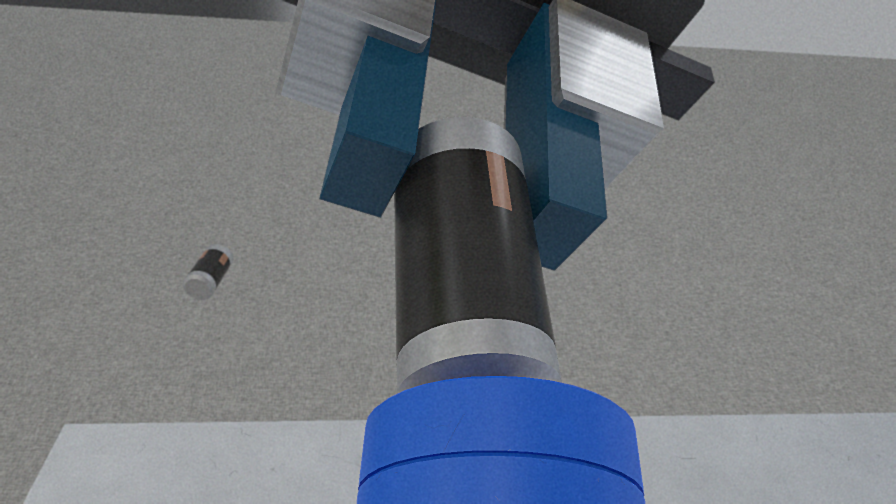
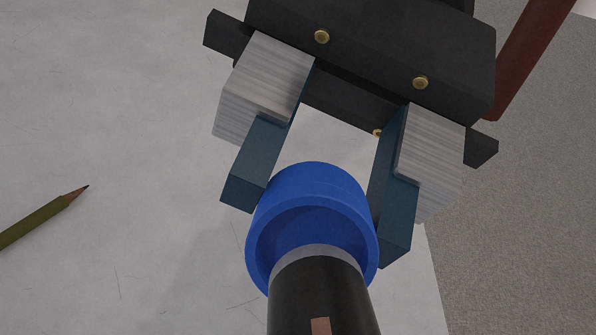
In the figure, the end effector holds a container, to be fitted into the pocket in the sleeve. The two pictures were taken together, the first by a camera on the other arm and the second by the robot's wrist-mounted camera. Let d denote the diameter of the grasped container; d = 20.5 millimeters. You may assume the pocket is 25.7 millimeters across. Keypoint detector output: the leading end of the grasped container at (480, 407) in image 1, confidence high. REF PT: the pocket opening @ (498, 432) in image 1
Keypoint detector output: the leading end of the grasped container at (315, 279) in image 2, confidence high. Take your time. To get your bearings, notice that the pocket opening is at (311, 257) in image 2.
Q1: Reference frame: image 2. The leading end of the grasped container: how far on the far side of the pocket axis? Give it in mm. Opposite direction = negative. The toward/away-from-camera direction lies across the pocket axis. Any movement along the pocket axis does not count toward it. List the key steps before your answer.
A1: Image 2: leading end at (315, 279), pocket at (311, 257)
Image 1: leading end at (480, 407), pocket at (498, 432)
Let g be the gap along the axis, d the offset away from image 2's camera, and s the offset to the right in image 2
s ≈ 1.0 mm
In image 2 it looks 4.7 mm out along the axis: 0.5 g + 0.86 d - 0.01 s = 4.7
In image 1 it looks 2.9 mm out along the axis: 0.93 g - 0.33 d + 0.14 s = 2.9
Solving: g = 4.1 mm, d = 3.1 mm
So: 3.1

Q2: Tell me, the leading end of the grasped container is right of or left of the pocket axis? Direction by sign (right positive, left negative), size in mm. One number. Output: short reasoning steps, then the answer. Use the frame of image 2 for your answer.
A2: Leading end at (315, 279), pocket at (311, 257)
Gap along the axis ≈ 4.1 mm
Pushed straight in, it lands at (315, 269)
Its miss has a component of 4.3 px right
Scale that way ≈ 4.39 px/mm
Offset = 4.3 / 4.39 = 1.0 mm
So: 1.0

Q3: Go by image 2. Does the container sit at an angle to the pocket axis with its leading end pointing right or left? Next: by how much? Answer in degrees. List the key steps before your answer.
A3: Leading end at (315, 279)
10 mm back along its center line: (319, 309)
If it were straight, that would be at (314, 307)
The difference has a component of 4.4 px right
At about 5.04 px/mm, that's 4.4 / 5.04 = 0.9 mm
Its back end leans asin(0.9 / 10) = 5° that way, so its leading end points left
So: left, 5°

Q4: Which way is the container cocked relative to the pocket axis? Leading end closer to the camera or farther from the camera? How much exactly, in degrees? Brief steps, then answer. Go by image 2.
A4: If it were straight, the container would be seen about 33° from end-on
It's seen about 36° from end-on
Its back end leans 36 - 33 = 3° farther from the camera, so its leading end points closer to the camera
So: closer, 3°
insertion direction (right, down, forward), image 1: [-0.04, 0.80, -0.59]
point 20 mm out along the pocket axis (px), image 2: (309, 313)
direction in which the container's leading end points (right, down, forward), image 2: [-0.04, -0.36, 0.93]
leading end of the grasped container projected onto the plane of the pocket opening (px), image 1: (480, 440)

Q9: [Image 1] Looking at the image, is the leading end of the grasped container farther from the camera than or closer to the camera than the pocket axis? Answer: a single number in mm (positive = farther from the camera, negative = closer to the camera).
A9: 2.4

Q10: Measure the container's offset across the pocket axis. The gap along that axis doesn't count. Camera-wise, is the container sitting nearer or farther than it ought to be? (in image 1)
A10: farther

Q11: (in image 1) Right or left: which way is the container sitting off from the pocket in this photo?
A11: left
